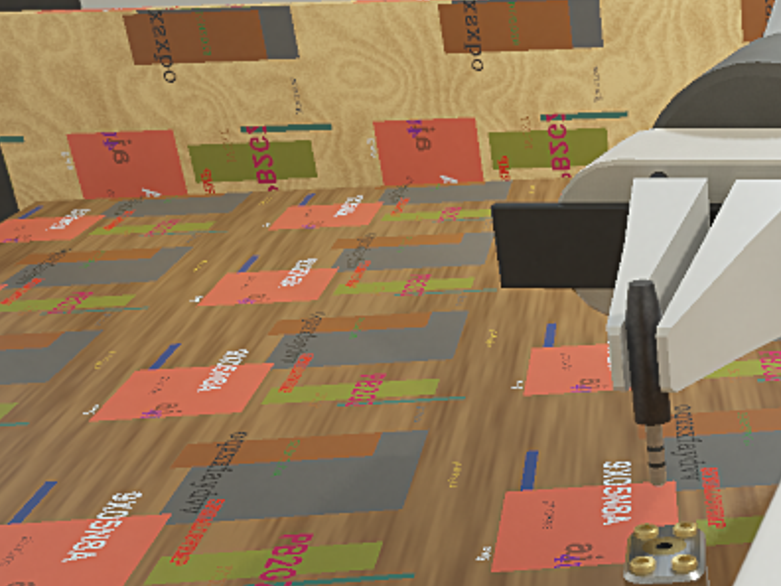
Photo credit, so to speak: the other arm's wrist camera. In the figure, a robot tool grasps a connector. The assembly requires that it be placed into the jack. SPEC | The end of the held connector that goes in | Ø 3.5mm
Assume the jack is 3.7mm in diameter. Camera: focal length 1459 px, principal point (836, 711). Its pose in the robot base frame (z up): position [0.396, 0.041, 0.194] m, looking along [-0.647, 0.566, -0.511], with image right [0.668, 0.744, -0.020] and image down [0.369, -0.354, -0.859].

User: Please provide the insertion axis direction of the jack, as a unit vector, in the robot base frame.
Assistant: [0.00, 0.00, -1.00]

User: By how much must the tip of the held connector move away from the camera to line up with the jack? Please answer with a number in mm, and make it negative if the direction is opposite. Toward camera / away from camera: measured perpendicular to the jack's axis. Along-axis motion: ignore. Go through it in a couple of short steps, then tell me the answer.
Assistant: Tip at (658, 484), jack at (664, 546)
Gap along the axis ≈ 14.1 mm
Pushed straight in, it lands at (664, 546)
Its miss has a component of 0.1 px toward the camera
Scale that way ≈ 1.92 px/mm
Offset = 0.1 / 1.92 = 0.1 mm
Answer: 0.1

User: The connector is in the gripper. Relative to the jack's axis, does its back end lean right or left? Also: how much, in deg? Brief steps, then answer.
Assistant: Tip at (658, 484)
30 mm back along its center line: (646, 341)
If it were straight, that would be at (646, 341)
The difference has a component of 0.0 px left
At about 5.09 px/mm, that's 0.0 / 5.09 = 0.0 mm
Its back end leans asin(0.0 / 30) = 0° that way
Answer: 0 degrees

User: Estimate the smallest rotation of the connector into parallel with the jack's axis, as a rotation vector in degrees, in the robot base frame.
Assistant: [0, 0, 0]
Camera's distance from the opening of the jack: 31.5 cm
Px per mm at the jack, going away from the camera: 1.9
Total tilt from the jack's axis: 0 degrees
